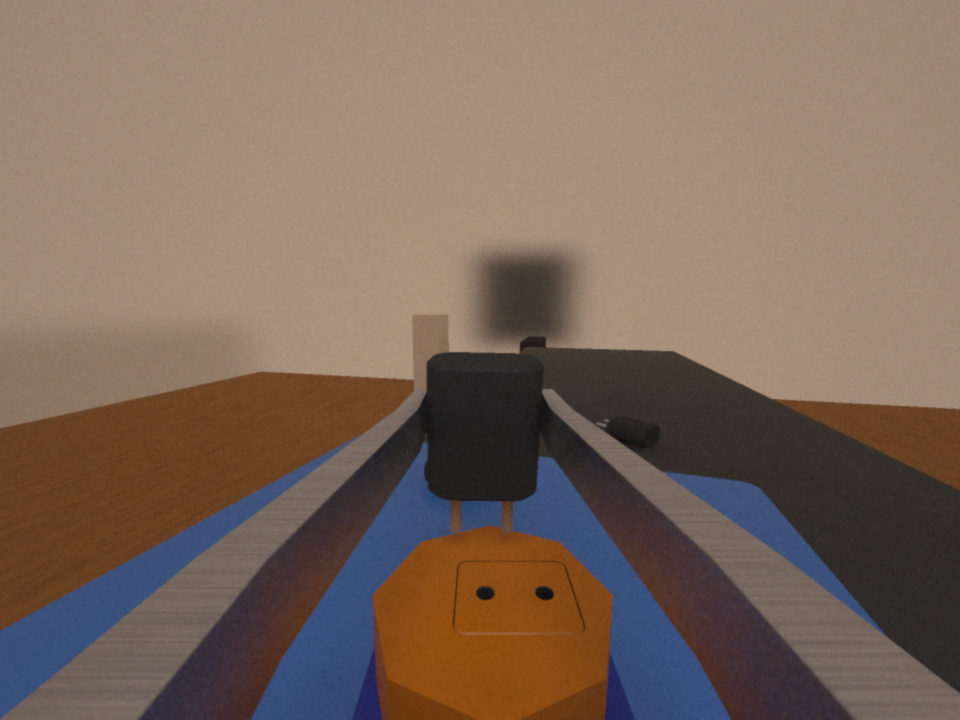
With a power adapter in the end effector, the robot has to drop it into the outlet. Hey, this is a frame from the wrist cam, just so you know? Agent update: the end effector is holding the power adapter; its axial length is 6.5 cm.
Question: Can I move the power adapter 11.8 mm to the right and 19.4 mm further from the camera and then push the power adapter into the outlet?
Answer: No. That move goes the wrong way. Swing the power adapter's top 5° further from the camera, pivoting on its tip. Shift the power adapter 11.8 mm to the right and 19.4 mm nearer to the camera. Then guide it straight in.
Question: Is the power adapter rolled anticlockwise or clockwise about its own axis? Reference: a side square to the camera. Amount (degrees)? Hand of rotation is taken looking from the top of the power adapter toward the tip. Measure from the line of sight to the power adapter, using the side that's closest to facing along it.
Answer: 1° anticlockwise
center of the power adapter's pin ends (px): [481, 530]
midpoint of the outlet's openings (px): [514, 592]
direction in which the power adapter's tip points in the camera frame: [-0.02, 0.97, 0.23]
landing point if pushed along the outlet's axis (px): [481, 552]
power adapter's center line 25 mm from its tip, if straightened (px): [481, 466]
